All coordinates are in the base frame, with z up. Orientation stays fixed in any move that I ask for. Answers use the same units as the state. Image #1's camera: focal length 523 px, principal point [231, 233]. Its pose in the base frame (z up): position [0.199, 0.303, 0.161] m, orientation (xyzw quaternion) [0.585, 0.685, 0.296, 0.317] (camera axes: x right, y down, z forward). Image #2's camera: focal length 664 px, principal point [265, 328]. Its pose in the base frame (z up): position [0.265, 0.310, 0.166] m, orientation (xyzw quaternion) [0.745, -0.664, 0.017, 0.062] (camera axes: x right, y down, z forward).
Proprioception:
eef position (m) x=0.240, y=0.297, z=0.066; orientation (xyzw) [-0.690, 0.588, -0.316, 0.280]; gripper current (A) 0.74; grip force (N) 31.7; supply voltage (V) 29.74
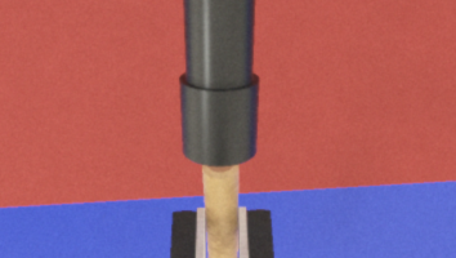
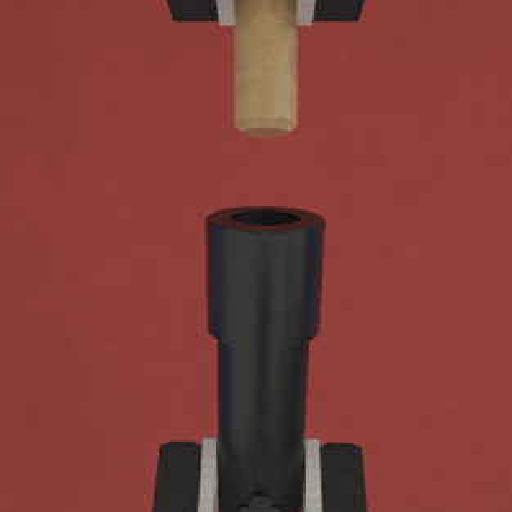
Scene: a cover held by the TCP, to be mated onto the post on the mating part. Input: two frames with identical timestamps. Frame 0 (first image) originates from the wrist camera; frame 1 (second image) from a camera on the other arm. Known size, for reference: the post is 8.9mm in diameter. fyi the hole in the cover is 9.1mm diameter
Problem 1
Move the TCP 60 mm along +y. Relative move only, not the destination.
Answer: x=0.000, y=0.060, z=0.000

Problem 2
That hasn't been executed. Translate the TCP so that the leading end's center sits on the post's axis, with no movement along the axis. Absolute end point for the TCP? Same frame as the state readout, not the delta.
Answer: x=0.240, y=0.296, z=0.056
